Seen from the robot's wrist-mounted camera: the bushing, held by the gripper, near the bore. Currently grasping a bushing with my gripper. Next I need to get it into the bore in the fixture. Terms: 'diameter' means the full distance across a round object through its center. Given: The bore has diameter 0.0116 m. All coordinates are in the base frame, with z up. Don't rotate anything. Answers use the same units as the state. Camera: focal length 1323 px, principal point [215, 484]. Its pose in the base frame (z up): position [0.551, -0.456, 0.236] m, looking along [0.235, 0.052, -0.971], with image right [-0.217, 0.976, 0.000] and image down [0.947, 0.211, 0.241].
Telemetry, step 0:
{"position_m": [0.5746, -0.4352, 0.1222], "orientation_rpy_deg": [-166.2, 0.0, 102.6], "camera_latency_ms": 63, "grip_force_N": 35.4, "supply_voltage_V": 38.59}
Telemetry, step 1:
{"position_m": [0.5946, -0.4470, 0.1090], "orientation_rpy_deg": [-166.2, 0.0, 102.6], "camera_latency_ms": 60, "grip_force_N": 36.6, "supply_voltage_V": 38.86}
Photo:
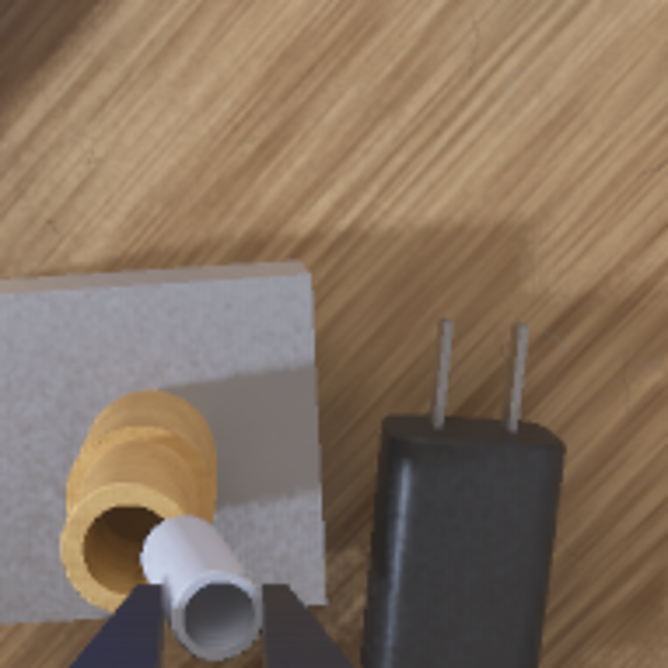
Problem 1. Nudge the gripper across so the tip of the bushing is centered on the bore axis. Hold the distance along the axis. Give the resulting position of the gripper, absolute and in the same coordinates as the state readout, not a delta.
[0.5993, -0.4530, 0.1090]

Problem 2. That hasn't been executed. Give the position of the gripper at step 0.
[0.5746, -0.4352, 0.1222]
